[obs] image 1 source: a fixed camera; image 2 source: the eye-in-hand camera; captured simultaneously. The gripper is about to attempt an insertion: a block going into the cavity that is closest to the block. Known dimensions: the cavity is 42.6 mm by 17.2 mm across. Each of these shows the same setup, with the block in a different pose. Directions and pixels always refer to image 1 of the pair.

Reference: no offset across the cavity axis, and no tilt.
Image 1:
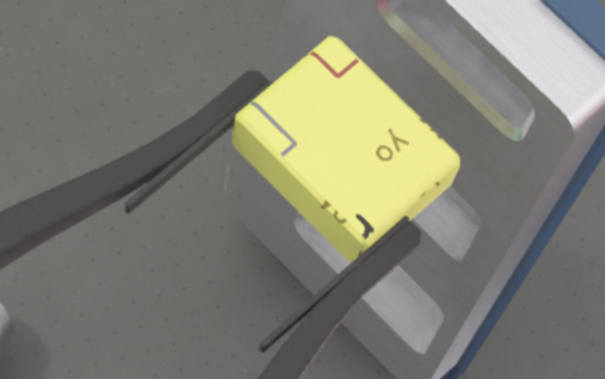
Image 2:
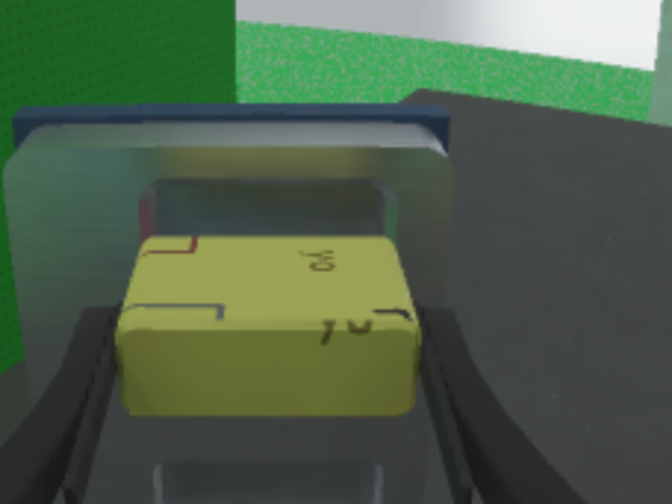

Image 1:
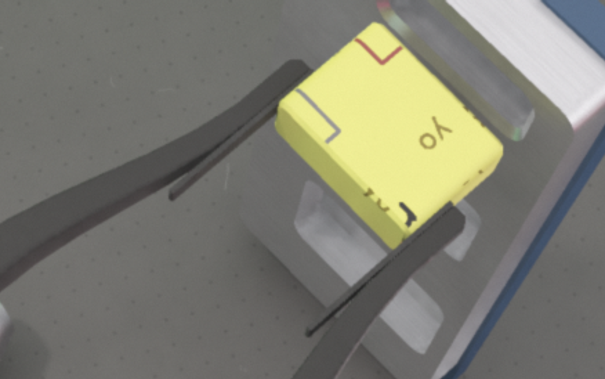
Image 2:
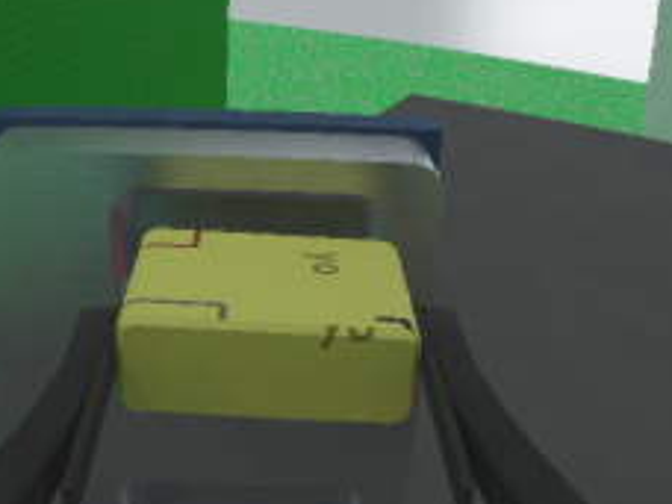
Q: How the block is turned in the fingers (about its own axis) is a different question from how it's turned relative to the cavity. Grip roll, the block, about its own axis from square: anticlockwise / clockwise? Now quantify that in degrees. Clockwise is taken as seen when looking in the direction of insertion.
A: Clockwise, 3°
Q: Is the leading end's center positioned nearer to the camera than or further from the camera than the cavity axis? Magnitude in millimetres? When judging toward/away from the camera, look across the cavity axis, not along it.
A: Nearer, 0.3 mm
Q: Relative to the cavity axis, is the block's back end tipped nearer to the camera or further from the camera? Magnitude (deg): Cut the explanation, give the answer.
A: Further, 2°
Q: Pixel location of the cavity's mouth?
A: [453, 56]
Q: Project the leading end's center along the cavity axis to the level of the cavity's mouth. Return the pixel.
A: [465, 69]
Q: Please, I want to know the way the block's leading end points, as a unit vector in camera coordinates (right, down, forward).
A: [0.75, -0.64, 0.16]
